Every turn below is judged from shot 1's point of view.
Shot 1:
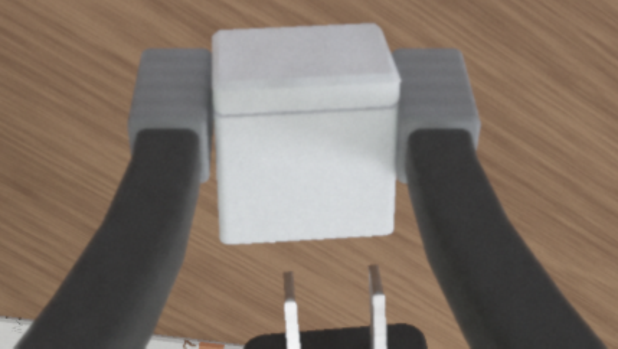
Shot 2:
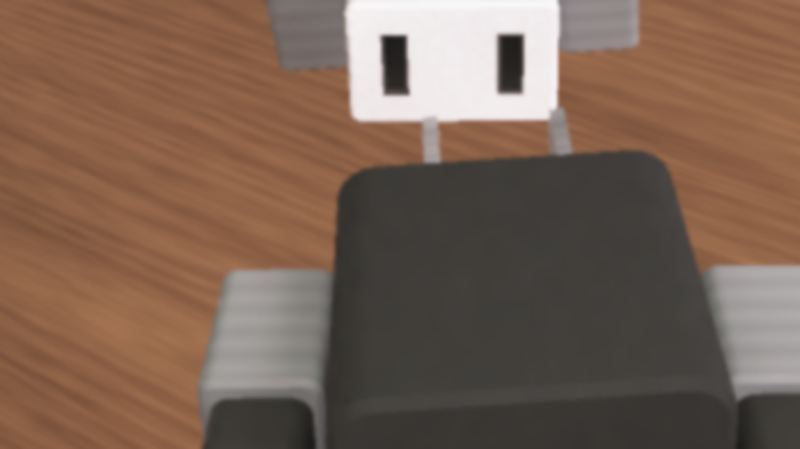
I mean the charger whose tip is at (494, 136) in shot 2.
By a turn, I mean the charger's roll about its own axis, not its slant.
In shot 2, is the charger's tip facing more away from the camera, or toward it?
Away
